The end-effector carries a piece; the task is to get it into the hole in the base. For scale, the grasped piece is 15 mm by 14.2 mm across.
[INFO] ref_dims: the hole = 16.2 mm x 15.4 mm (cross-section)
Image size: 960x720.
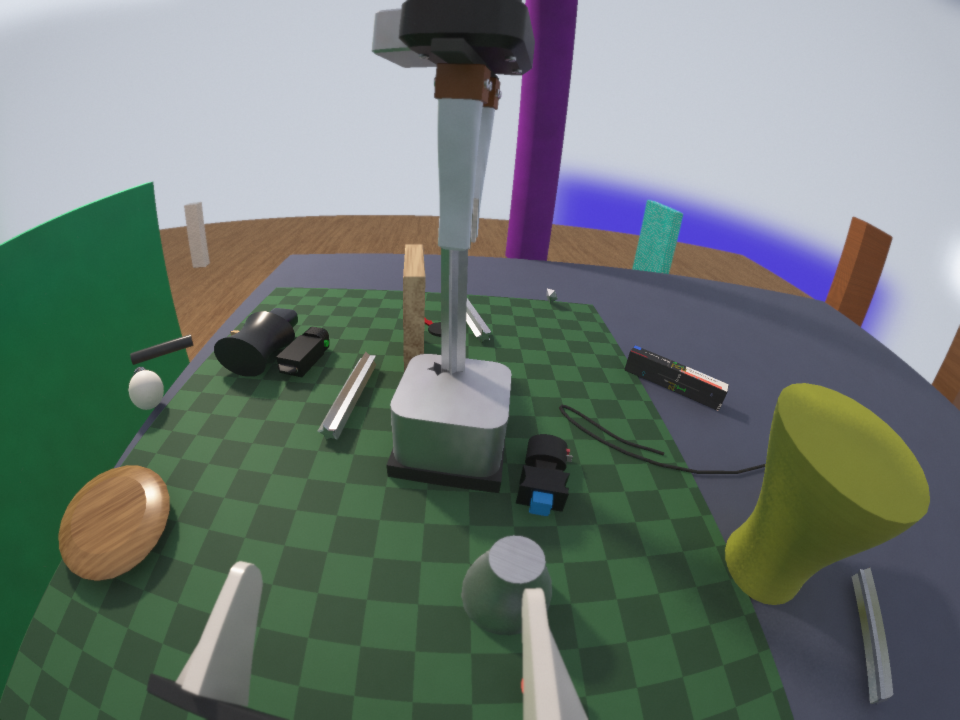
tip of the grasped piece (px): (454, 368)
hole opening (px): (439, 368)
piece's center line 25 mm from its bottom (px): (454, 333)
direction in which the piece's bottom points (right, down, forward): [-0.04, 0.85, 0.53]
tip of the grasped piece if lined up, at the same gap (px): (439, 368)
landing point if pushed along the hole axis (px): (454, 369)

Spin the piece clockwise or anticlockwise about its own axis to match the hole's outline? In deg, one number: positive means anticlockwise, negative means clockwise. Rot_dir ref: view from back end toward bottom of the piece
+4

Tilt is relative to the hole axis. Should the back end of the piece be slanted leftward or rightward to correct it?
It should be slanted rightward.

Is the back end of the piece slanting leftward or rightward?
It slants leftward.
